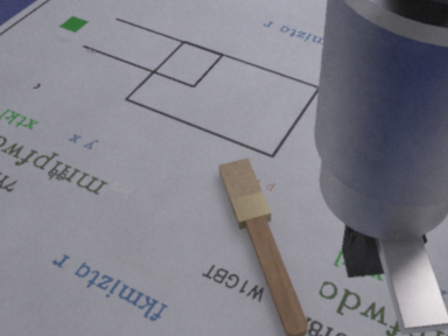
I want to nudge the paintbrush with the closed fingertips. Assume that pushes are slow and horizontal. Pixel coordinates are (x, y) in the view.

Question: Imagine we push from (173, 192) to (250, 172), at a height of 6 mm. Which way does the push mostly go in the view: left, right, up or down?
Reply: right

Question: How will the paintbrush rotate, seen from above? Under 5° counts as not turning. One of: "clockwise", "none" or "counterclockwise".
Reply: clockwise
